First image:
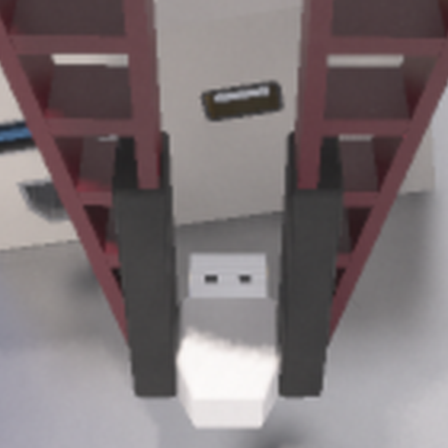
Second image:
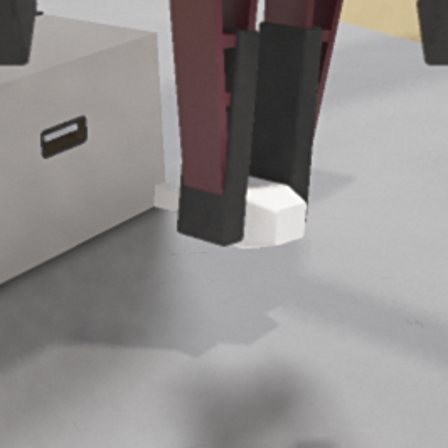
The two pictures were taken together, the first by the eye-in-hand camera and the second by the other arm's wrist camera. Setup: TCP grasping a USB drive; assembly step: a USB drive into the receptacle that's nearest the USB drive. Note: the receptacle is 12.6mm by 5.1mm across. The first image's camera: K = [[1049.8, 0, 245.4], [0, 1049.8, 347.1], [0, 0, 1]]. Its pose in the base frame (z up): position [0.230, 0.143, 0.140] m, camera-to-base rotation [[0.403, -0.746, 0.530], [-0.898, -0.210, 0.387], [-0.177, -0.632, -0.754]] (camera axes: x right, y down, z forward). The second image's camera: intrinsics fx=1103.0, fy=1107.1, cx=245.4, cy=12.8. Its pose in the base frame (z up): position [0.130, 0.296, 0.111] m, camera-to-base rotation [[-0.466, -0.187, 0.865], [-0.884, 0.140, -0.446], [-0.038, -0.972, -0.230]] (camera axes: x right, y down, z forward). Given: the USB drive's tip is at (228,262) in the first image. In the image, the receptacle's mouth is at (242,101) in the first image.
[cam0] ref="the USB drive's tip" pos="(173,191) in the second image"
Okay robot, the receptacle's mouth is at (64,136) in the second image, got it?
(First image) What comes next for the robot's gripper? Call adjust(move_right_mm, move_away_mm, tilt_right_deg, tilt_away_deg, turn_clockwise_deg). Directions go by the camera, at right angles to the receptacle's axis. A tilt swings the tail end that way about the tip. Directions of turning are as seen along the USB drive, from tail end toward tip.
adjust(2.6, -4.7, 0, 0, -11)
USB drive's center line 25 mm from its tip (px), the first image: (228,387)
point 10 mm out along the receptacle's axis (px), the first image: (243,137)
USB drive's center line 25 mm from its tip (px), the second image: (271,218)
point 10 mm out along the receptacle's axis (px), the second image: (95,144)
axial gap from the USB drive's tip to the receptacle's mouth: 35.3 mm
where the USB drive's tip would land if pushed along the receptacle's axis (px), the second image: (54,158)
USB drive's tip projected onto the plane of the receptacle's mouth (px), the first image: (228,122)

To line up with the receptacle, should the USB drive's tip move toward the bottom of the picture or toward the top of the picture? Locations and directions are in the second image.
up

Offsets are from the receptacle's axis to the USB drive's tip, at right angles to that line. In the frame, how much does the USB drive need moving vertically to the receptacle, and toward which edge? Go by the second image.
5.2 mm, toward the top edge
